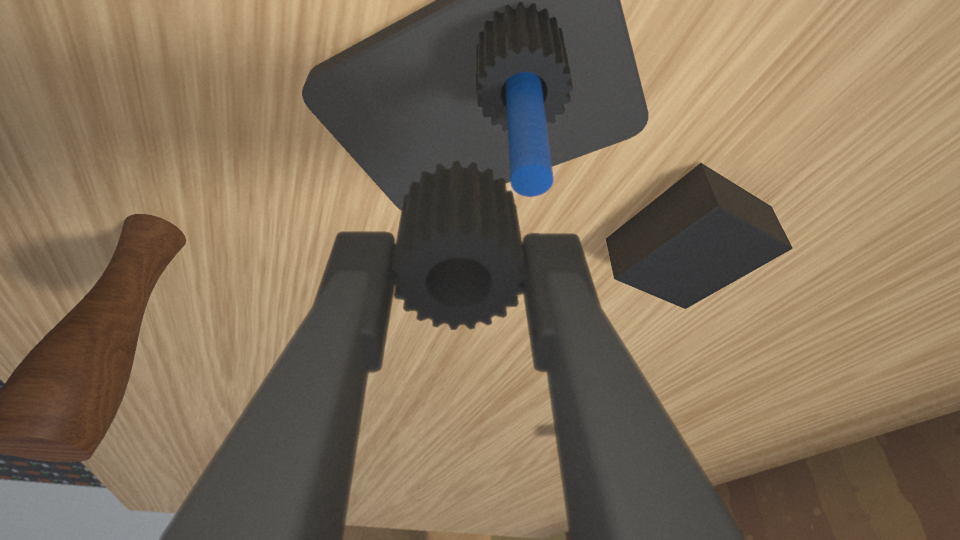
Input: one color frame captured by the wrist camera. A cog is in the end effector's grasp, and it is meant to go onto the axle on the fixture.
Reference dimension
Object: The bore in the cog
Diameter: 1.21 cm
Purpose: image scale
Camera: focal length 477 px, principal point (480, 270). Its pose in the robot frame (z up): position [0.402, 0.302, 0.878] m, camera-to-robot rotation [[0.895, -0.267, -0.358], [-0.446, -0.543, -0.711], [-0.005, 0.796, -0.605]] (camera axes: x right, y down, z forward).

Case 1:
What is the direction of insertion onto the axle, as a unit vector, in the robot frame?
[0.00, 0.00, -1.00]
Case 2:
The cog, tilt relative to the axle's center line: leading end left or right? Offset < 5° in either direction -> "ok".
ok
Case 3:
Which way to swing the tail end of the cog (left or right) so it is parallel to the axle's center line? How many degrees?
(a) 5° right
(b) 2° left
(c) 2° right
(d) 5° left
b
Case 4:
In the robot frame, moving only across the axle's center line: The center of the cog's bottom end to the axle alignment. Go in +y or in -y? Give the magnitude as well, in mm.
2.3 mm -y
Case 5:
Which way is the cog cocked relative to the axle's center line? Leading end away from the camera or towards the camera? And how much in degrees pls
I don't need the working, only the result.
12° away
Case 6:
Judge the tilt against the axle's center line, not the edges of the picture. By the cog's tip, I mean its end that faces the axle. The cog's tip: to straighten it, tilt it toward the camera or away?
Toward, by 12°.
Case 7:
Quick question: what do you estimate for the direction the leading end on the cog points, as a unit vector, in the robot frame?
[-0.13, -0.18, -0.98]
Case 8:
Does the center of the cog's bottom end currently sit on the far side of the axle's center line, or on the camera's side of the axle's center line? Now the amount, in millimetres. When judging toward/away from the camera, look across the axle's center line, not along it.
4.6 mm to the far side
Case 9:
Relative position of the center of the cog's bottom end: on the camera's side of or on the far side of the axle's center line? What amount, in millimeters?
4.6 mm to the far side
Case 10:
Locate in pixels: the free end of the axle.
(531, 181)
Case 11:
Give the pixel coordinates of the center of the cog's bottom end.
(459, 212)
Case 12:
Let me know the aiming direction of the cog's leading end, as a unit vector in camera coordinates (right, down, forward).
[-0.03, -0.65, 0.76]
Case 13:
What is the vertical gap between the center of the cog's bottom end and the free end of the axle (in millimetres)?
4.2
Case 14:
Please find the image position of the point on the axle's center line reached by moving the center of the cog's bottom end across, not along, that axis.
(533, 195)
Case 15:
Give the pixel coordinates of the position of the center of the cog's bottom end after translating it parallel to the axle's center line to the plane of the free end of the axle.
(460, 198)
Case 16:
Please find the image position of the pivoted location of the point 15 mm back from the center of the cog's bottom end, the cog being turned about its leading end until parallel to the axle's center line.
(457, 266)
